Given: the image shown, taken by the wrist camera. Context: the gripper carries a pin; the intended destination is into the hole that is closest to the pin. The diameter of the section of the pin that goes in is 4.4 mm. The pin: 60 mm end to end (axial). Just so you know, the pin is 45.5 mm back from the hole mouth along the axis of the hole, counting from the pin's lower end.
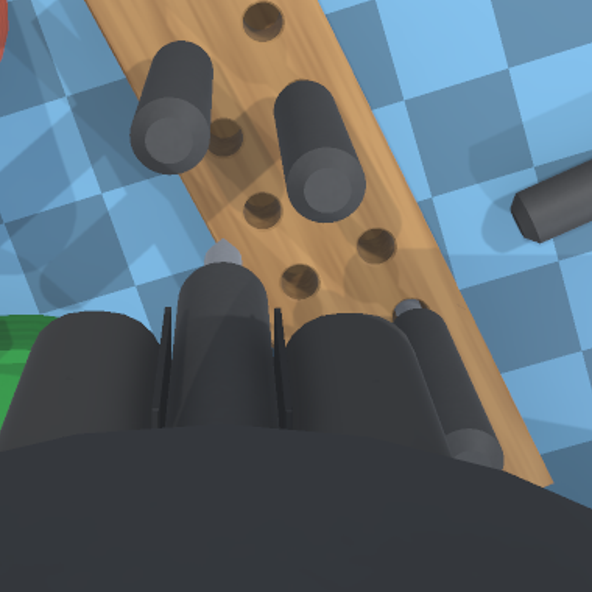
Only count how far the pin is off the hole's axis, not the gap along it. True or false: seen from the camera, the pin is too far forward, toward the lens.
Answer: False
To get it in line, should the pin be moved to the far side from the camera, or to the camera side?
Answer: To the camera side, 1 mm.
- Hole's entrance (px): (223, 138)
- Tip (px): (223, 241)
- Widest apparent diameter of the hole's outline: 39 px
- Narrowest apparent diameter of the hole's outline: 37 px
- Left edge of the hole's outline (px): (204, 138)
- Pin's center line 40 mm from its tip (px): (222, 396)
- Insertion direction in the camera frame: [0.01, -0.26, 0.96]
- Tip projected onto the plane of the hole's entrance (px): (223, 143)
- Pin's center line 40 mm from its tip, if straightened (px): (222, 396)
